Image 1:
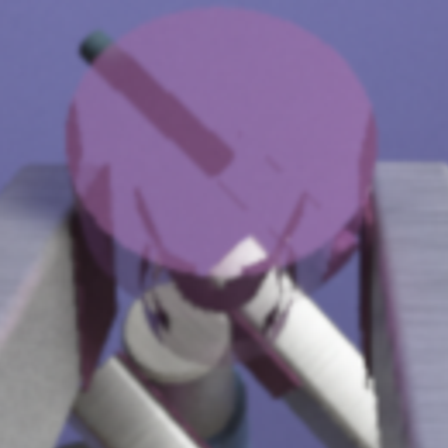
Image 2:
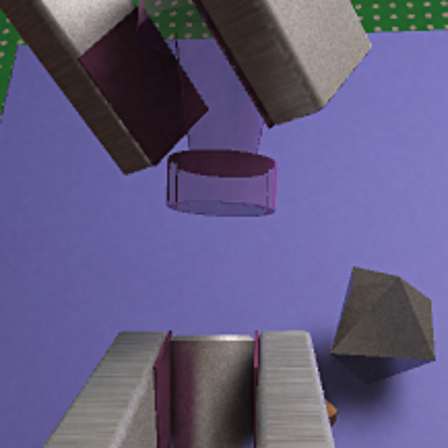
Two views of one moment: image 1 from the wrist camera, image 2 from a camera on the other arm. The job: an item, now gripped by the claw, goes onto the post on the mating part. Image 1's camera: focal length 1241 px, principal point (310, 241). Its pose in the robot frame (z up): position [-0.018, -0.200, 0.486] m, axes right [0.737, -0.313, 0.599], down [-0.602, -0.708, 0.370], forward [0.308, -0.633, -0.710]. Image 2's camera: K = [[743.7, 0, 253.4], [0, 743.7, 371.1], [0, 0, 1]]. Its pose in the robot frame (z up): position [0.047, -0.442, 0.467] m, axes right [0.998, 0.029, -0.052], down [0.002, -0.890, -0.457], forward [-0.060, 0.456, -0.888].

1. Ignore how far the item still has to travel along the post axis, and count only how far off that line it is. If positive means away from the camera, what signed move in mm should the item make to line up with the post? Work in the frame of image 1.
+7.4 mm

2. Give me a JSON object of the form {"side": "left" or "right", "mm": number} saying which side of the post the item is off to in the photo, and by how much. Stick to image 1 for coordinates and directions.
{"side": "right", "mm": 8.4}
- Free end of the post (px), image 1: (174, 328)
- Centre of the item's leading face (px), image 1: (217, 297)
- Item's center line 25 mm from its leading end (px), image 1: (219, 229)
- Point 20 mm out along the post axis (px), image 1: (165, 286)
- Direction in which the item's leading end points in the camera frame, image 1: [-0.08, 0.44, 0.89]
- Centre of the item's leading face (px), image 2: (220, 209)
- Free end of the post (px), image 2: (212, 335)
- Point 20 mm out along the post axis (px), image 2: (212, 253)
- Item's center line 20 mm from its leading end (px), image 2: (224, 119)
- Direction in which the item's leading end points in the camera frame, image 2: [-0.05, 1.00, 0.08]
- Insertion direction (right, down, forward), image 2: [0.00, 1.00, 0.04]
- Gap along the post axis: 28.6 mm
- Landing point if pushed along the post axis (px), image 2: (221, 335)
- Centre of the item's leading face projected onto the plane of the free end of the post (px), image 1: (224, 357)

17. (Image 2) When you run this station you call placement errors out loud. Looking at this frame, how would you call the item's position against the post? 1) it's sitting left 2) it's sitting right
2

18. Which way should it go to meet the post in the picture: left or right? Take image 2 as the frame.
Left
